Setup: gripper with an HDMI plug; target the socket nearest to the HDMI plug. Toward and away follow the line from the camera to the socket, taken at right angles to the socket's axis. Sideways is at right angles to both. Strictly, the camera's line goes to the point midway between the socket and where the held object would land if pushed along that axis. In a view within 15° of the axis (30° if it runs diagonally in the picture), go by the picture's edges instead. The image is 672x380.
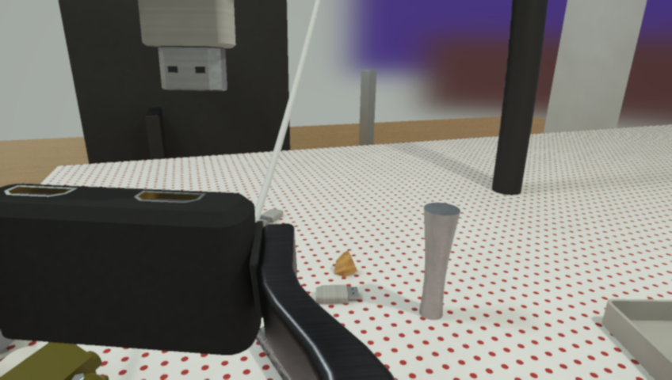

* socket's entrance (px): [168, 197]
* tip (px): [192, 89]
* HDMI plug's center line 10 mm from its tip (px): [189, 41]
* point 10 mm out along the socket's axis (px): [162, 156]
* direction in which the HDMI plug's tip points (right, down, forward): [-0.02, 0.96, 0.27]
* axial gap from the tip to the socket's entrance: 24.5 mm
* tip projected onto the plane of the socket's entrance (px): [203, 194]
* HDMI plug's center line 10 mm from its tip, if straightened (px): [187, 41]
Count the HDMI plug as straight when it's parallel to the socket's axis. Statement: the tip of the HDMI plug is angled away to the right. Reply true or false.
false
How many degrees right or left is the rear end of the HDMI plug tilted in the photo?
2° right.
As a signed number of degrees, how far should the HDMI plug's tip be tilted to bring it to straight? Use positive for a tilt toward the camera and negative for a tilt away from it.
-4°
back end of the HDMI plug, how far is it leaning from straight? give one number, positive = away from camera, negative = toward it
+4°
